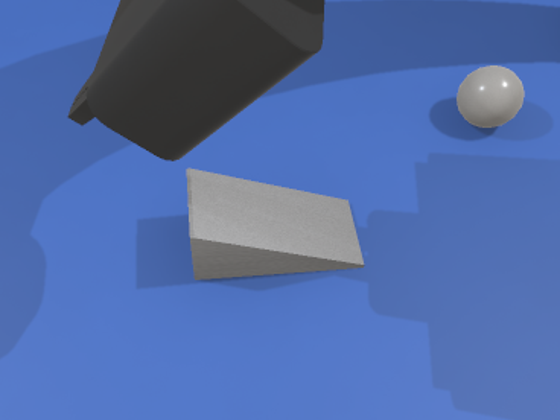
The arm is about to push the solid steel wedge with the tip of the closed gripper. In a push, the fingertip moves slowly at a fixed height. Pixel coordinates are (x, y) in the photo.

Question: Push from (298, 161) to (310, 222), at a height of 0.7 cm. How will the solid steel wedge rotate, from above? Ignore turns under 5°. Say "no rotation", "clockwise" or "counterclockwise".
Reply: clockwise
